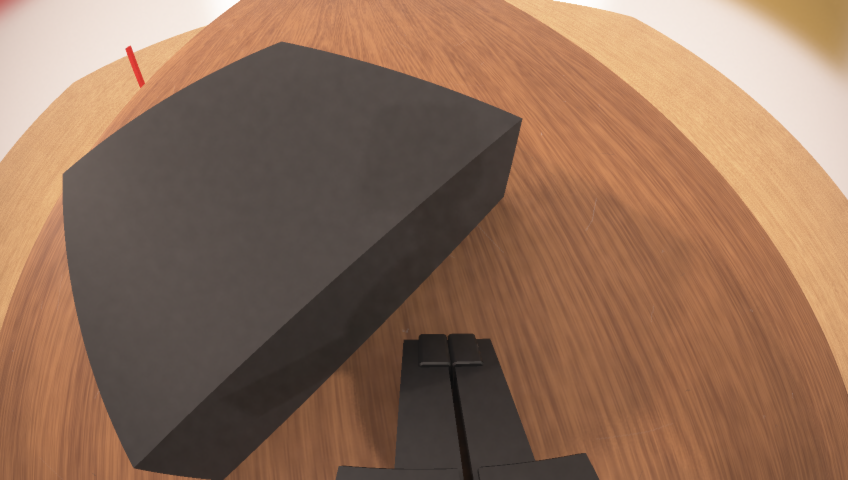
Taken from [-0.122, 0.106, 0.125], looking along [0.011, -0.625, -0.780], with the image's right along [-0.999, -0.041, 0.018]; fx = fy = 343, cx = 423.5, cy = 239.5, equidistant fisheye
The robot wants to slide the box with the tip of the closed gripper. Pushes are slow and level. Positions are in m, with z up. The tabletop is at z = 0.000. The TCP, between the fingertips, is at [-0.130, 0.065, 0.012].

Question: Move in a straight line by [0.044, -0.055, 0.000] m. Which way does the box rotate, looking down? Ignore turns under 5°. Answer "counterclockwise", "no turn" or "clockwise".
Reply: counterclockwise

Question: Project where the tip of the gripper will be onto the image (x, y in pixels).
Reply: [346, 226]

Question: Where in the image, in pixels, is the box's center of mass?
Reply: [240, 175]

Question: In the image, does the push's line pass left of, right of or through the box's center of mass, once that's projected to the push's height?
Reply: Right of it

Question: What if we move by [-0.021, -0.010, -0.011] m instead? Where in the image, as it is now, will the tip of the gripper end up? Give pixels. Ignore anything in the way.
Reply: [498, 339]
